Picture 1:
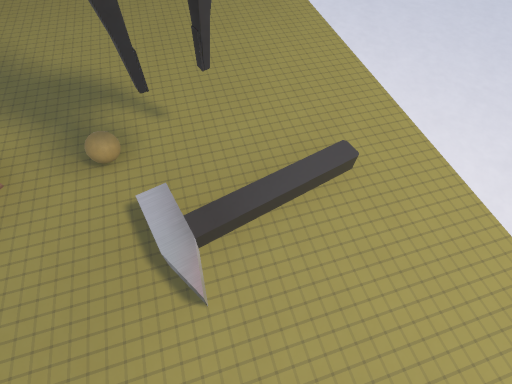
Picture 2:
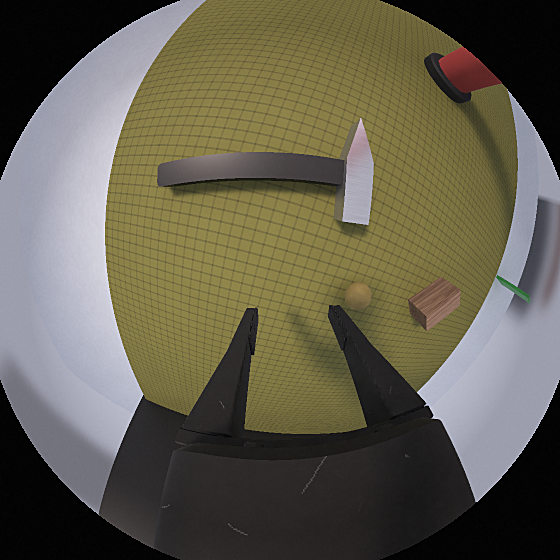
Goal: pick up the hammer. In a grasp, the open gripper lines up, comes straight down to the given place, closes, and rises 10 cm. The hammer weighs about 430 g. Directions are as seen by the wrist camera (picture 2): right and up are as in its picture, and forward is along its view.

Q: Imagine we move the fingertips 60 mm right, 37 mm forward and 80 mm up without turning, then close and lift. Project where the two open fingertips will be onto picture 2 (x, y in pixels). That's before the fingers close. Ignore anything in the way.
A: (329, 216) and (374, 219)

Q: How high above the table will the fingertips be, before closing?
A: 8 mm

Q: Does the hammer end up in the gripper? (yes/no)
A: yes

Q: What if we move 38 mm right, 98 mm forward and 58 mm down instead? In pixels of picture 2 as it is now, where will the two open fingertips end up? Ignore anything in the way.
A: (298, 344) and (335, 341)

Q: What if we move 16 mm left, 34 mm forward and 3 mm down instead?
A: (243, 308) and (299, 307)

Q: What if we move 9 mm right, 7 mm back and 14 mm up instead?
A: (271, 293) and (345, 290)

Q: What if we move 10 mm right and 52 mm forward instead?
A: (275, 303) and (324, 301)
